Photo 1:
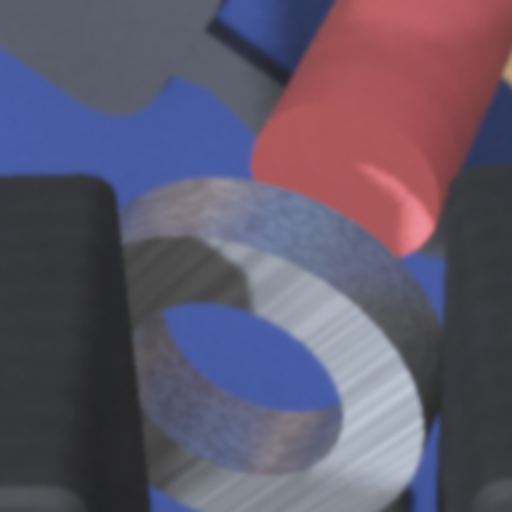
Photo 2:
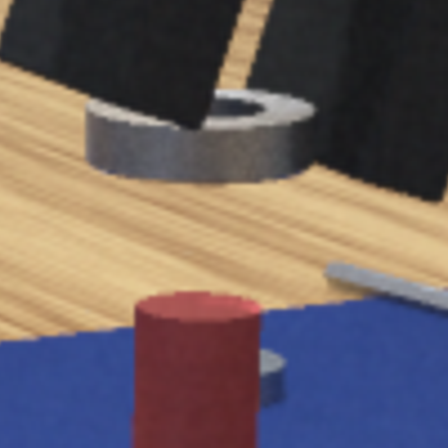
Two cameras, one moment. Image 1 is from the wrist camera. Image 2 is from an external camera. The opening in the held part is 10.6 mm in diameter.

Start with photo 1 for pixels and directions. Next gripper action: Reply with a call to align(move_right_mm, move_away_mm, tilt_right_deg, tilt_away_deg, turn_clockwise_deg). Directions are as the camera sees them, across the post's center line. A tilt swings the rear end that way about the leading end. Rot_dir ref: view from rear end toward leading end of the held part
align(0.2, 0.0, 0, 0, 0)
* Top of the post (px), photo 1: (344, 185)
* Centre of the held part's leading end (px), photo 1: (266, 329)
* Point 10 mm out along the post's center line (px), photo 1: (280, 310)
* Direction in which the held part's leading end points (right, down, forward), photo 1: [0.33, -0.67, 0.66]
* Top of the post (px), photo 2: (198, 305)
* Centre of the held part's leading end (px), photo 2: (199, 163)
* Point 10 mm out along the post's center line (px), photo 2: (201, 183)
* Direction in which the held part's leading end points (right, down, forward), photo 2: [-0.02, 0.97, 0.25]
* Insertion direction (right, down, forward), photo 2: [-0.02, 0.97, 0.26]
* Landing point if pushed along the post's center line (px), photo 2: (195, 305)
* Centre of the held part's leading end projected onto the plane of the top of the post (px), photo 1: (341, 183)
